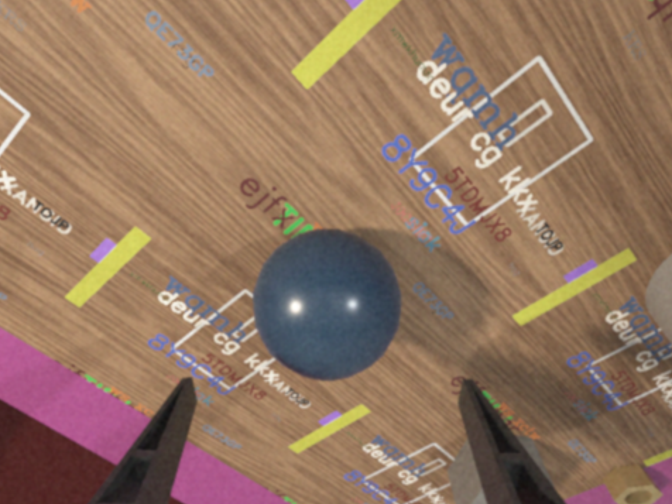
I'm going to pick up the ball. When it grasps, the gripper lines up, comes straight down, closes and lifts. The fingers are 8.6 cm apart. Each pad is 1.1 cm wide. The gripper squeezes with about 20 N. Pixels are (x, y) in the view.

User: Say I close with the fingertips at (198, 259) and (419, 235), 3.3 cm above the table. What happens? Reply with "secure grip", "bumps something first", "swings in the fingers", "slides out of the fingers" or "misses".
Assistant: slides out of the fingers
